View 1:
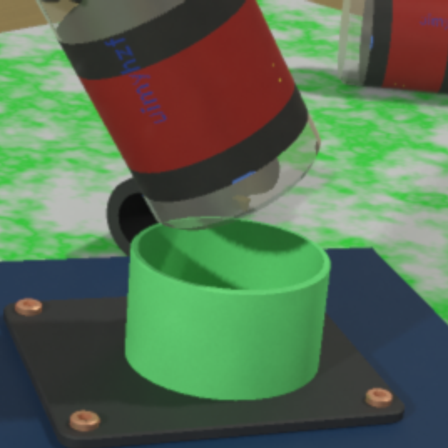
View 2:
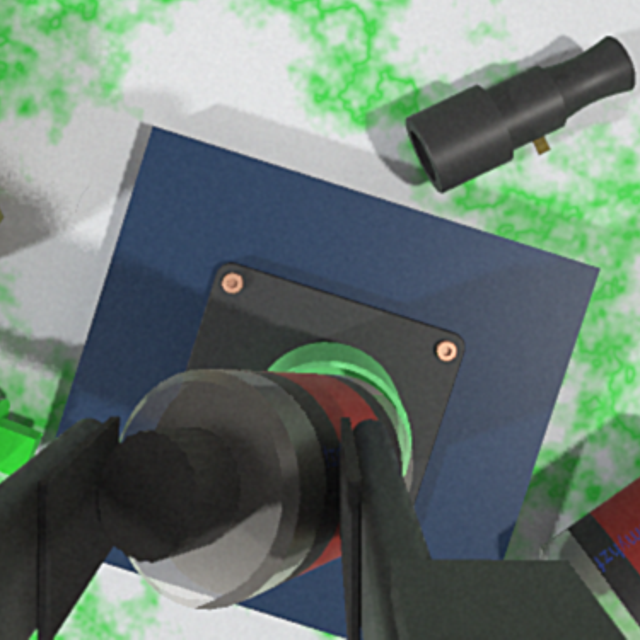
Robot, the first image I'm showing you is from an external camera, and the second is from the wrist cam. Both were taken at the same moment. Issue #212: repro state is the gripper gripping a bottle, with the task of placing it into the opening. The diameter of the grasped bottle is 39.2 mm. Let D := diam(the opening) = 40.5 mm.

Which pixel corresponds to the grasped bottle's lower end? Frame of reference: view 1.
[240, 182]
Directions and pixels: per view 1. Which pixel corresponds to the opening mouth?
[231, 252]
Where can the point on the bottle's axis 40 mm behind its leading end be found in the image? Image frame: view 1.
[156, 17]
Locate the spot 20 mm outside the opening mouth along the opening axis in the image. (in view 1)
[239, 164]
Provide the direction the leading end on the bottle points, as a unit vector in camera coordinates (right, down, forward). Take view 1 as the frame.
[0.39, 0.76, 0.52]
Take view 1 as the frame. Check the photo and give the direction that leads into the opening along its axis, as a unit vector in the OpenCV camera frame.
[-0.12, 0.88, 0.45]
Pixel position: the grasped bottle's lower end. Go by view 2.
[337, 458]
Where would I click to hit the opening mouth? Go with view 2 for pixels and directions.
[327, 444]
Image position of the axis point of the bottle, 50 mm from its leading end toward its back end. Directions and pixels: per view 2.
[216, 481]
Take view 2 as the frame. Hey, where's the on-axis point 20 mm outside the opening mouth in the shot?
[328, 473]
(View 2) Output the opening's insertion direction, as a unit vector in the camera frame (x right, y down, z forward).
[0.00, -0.03, 1.00]
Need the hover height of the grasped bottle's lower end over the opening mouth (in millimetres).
15.2 mm
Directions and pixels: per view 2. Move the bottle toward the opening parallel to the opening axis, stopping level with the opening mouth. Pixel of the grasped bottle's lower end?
[335, 438]
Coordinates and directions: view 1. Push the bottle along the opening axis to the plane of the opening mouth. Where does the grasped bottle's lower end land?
[235, 248]
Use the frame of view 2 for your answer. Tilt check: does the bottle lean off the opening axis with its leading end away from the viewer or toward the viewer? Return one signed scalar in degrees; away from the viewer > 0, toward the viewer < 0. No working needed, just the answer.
15.9
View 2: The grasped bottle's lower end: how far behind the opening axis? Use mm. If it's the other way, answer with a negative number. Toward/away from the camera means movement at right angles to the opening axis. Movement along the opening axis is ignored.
-1.5
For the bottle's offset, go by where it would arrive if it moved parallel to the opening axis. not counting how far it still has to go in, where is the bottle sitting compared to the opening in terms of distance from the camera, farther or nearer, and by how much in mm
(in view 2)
nearer, 1.5 mm
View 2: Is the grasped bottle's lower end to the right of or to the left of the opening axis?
Right
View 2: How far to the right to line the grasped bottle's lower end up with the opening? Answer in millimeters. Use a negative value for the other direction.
-2.2
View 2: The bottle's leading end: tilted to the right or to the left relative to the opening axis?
Right
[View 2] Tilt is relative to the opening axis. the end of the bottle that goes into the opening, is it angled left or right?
right
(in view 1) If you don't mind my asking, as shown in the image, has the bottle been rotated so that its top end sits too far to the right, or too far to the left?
Its top end sits 29.6° too far to the left.
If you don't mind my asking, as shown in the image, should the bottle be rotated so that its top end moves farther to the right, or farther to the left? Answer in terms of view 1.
Its top end should move 29.6° farther to the right.
